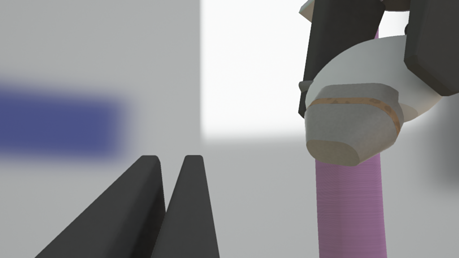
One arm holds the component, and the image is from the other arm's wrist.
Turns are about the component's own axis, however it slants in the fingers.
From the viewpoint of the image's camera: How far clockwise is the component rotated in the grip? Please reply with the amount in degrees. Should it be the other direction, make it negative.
25
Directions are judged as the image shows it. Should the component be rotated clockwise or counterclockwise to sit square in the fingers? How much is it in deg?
counterclockwise, 25°
